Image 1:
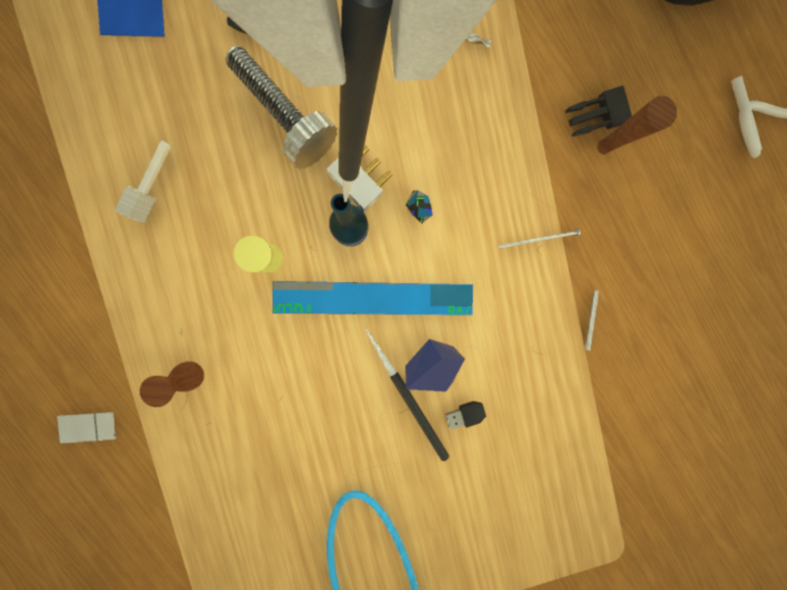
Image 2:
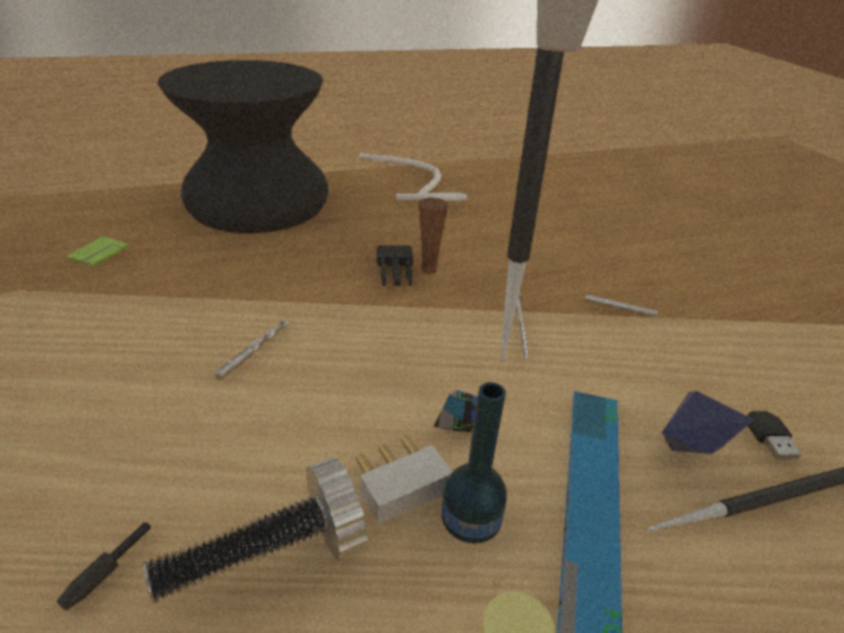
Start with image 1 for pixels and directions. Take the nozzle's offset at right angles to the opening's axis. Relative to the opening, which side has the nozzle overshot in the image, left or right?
Right
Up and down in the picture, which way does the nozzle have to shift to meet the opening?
Up
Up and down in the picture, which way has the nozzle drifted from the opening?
Down
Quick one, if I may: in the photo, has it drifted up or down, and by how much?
Down, 1.5 mm
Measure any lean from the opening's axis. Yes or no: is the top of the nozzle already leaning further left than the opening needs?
no
